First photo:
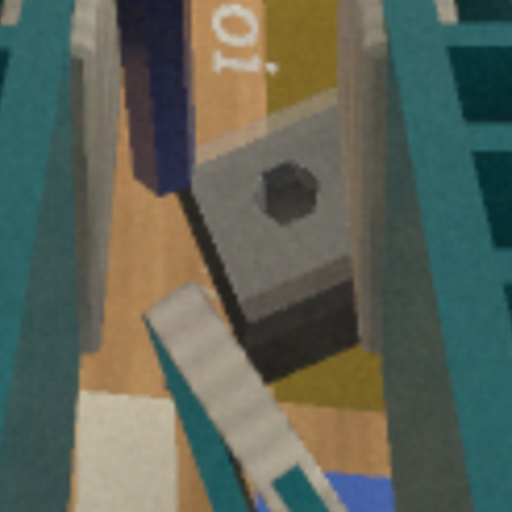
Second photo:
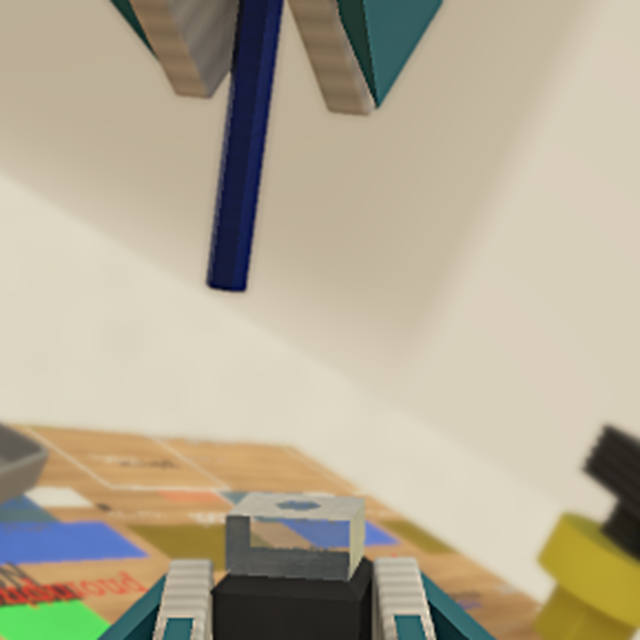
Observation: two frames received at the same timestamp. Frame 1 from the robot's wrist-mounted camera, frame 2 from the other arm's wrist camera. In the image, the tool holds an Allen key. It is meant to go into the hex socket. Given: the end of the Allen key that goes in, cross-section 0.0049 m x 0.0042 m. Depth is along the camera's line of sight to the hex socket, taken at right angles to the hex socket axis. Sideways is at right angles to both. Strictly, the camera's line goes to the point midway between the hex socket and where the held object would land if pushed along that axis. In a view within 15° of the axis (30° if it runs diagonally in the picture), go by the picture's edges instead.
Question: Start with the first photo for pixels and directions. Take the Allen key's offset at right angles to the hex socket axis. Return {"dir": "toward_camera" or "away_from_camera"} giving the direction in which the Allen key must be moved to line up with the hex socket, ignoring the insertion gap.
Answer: {"dir": "away_from_camera"}
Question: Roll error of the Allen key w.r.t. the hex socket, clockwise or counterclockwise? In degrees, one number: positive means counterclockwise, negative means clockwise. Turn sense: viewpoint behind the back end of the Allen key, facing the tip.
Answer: -1.6
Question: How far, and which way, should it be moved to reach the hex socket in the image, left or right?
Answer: 8.0 mm right
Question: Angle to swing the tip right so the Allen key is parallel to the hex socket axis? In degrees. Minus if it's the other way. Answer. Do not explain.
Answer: 7.4
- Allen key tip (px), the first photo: (164, 167)
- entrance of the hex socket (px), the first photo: (287, 192)
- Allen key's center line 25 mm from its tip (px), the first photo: (155, 27)
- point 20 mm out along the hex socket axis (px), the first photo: (260, 113)
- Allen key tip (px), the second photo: (225, 290)
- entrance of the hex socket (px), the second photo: (297, 505)
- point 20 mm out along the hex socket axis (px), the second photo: (300, 331)
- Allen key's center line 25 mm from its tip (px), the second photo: (255, 52)
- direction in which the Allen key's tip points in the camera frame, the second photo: [-0.14, 0.95, 0.27]
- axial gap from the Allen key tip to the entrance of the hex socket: 24.4 mm
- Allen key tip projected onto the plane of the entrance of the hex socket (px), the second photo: (225, 506)
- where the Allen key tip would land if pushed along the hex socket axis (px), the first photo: (207, 258)
